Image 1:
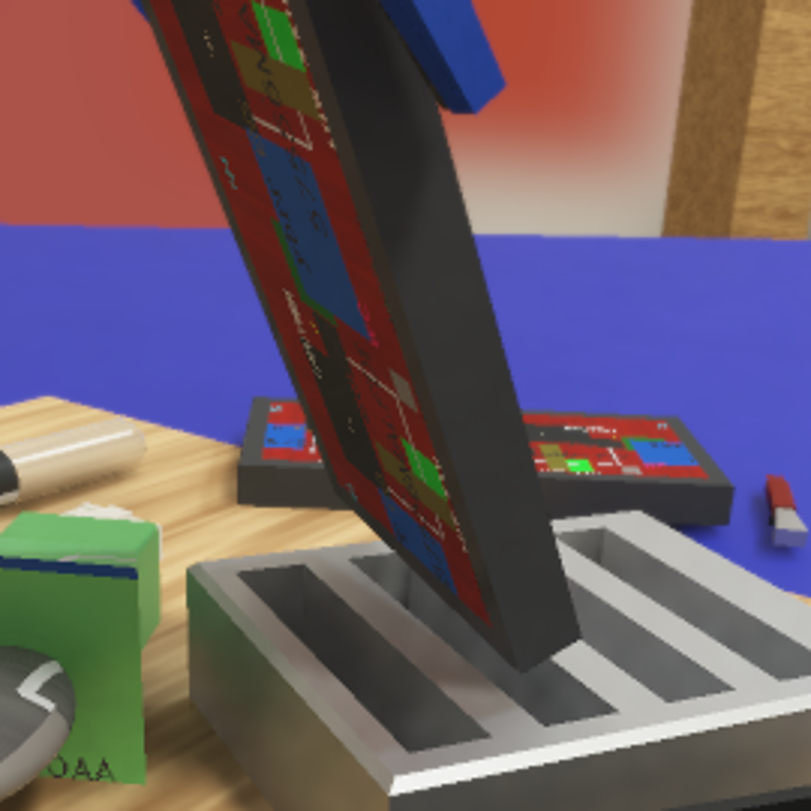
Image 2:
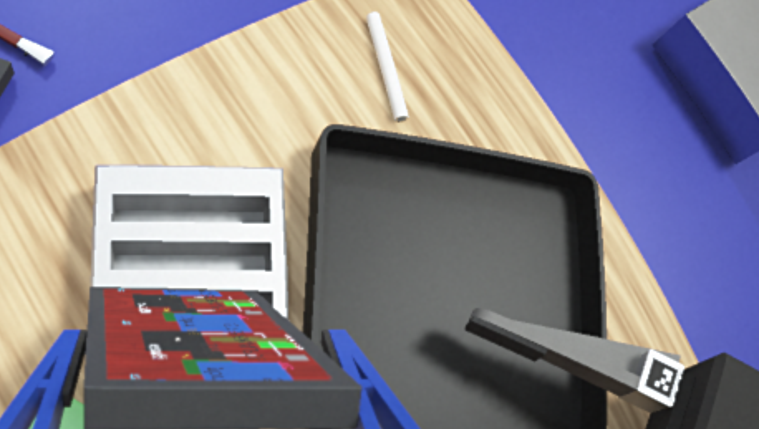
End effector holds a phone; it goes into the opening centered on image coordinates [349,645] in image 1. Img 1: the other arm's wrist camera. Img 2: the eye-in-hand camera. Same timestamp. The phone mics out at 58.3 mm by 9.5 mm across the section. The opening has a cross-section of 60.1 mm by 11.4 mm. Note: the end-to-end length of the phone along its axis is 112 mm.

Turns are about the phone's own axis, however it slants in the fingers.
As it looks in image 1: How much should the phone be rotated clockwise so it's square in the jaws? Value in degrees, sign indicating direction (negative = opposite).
-3
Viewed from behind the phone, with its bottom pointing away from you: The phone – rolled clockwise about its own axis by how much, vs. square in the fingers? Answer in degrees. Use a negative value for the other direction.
3
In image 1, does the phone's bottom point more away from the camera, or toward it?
Away
